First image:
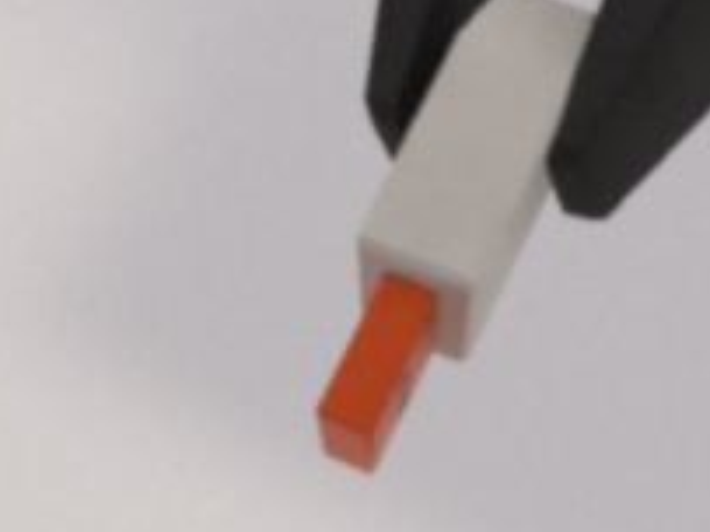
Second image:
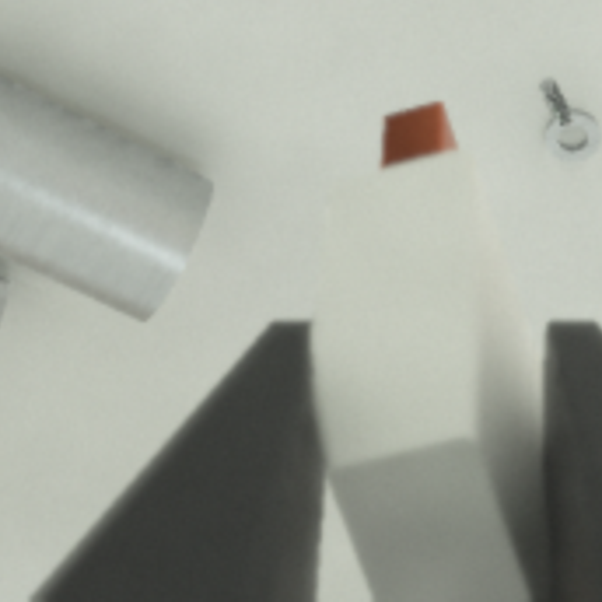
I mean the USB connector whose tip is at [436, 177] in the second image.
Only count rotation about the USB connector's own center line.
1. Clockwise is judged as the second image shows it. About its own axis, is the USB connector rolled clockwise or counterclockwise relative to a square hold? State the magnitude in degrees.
17° counterclockwise
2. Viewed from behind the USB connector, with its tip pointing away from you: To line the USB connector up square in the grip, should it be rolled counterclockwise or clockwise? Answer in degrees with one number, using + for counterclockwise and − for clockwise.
-17
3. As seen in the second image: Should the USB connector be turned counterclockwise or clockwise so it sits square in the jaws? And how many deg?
17° clockwise
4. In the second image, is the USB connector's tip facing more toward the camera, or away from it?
Away
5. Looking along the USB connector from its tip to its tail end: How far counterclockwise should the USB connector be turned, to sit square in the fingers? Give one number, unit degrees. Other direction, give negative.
17
